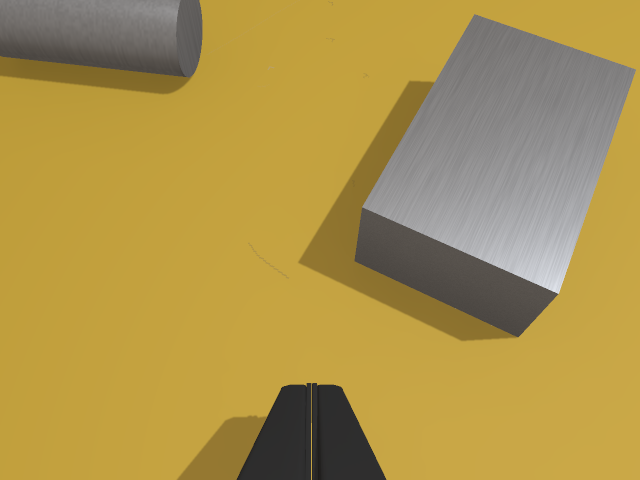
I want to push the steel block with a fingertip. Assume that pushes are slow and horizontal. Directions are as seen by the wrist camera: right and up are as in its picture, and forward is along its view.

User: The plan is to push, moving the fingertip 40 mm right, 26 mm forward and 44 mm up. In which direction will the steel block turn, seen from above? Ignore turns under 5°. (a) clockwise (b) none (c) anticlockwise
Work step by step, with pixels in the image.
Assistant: The push goes from (311, 394) to (451, 218).
In the image, it goes mostly up.
The center of mass is at (495, 165). Projected to the push's height, it's at (503, 146).
The push's line passes through the center of mass.
Pushing up, through the center of mass, slides it with almost no turn.
Answer: b

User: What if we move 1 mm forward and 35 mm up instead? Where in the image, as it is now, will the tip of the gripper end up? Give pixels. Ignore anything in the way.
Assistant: (311, 250)

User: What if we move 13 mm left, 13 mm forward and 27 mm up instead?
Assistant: (263, 278)
